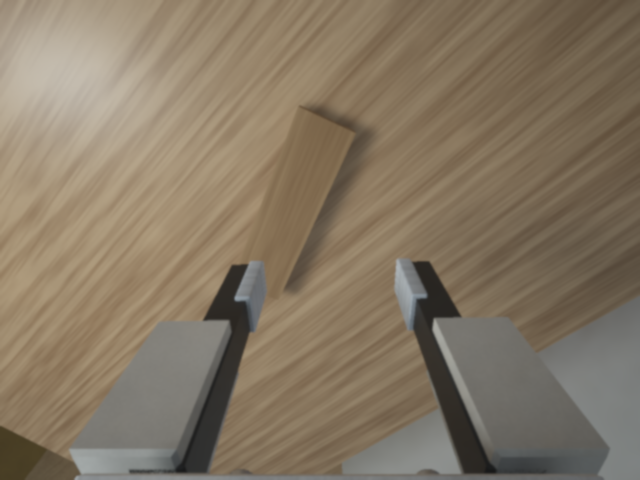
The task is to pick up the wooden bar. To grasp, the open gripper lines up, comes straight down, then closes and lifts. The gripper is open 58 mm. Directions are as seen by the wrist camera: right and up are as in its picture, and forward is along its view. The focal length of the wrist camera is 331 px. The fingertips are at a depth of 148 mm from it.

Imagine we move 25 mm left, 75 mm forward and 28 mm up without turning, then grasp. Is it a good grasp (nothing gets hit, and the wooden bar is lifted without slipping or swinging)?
No.

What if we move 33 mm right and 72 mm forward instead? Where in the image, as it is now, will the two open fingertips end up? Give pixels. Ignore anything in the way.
(333, 264) and (420, 263)

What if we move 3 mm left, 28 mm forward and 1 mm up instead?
(268, 268) and (378, 266)
